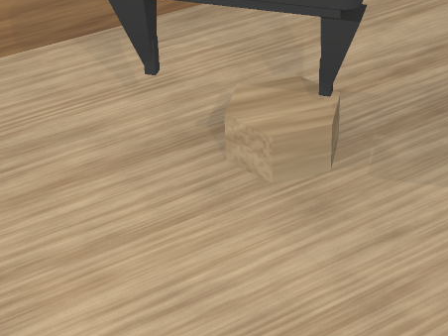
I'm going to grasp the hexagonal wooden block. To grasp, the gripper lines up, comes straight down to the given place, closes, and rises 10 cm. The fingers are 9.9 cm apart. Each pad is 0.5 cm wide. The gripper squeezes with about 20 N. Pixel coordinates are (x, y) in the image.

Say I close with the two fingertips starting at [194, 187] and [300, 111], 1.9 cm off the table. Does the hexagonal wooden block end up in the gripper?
No
